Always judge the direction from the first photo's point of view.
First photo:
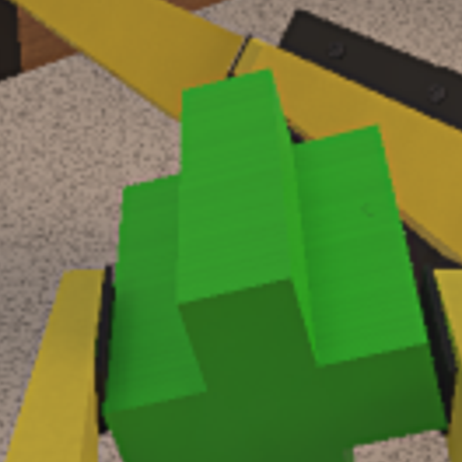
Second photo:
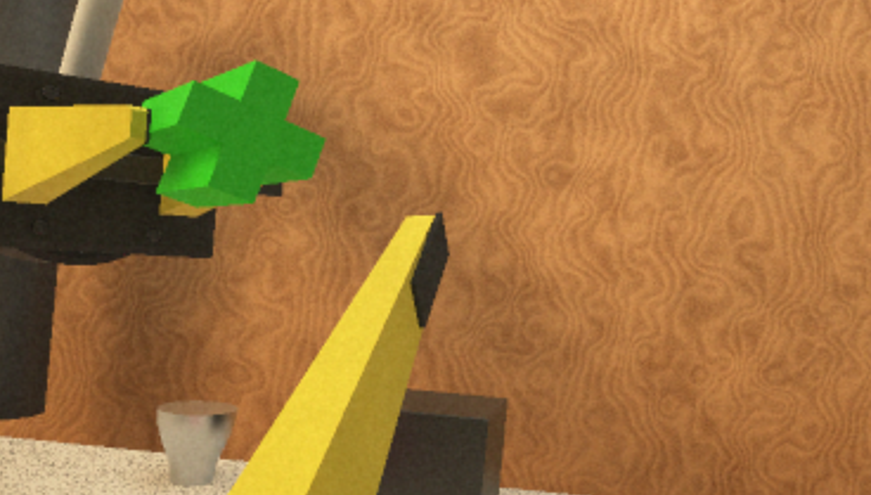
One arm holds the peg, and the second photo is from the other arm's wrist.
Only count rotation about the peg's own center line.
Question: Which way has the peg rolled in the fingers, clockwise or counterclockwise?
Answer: counterclockwise
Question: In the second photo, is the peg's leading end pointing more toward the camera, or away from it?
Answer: toward
